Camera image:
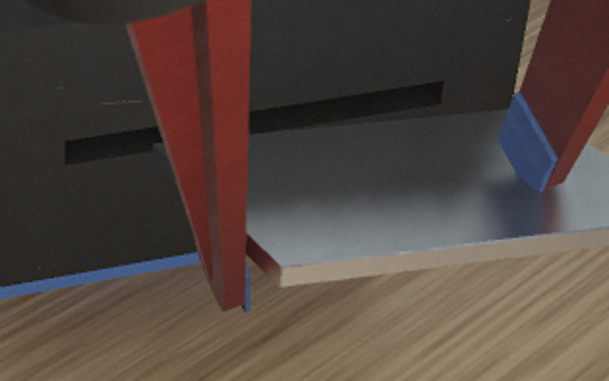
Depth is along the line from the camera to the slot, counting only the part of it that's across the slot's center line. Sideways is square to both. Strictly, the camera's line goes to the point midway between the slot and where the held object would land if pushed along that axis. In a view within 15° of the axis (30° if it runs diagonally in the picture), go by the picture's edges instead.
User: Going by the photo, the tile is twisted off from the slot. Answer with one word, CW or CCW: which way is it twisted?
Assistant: CW

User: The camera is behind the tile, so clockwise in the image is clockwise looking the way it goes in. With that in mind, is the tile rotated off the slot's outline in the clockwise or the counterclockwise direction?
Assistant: It's rotated off in the clockwise direction.

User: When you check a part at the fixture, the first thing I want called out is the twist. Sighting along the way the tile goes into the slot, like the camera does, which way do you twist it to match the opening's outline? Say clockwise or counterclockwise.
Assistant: counterclockwise

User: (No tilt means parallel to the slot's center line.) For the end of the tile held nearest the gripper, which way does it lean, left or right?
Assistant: right

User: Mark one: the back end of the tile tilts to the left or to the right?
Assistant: right

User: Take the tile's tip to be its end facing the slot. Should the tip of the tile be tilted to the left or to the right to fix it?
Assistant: The tip should be tilted to the right.

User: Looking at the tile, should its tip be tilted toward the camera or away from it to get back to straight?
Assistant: toward

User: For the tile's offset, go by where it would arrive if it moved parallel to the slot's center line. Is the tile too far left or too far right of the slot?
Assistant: right

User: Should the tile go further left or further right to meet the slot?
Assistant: left

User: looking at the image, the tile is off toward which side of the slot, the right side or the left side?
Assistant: the right side

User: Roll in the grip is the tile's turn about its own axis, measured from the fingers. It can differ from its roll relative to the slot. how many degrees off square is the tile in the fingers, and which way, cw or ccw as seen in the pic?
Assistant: 20° cw
